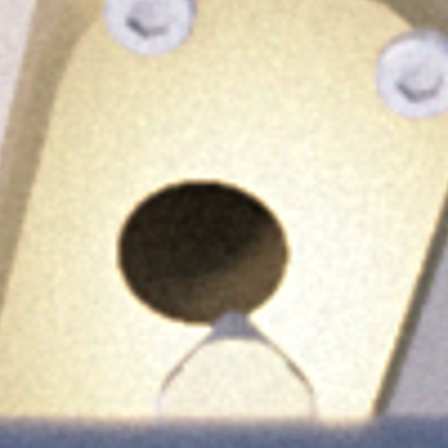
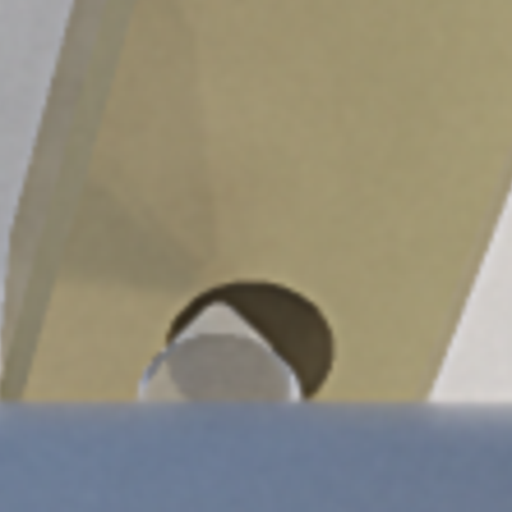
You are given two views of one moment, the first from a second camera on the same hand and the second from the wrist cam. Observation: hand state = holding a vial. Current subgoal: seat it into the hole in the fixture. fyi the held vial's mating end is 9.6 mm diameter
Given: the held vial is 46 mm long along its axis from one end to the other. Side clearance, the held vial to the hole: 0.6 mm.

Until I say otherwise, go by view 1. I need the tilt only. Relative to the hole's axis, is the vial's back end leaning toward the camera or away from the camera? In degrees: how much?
0°
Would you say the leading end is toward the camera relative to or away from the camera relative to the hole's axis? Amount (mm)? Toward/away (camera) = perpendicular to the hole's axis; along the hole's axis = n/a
Away, 3.8 mm
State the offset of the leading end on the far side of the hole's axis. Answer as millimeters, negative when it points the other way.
3.8
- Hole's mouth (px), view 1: (203, 254)
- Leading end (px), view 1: (235, 328)
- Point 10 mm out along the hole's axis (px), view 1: (199, 344)
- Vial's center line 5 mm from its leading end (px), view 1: (235, 373)
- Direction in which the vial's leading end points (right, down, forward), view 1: [-0.01, -0.60, 0.80]
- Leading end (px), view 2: (219, 320)
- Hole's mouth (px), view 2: (249, 351)
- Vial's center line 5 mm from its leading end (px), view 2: (218, 365)
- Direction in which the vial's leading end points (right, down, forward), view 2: [0.01, -0.60, 0.80]
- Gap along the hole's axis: 2.3 mm
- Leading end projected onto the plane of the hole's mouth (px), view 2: (218, 300)
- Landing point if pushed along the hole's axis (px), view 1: (235, 307)
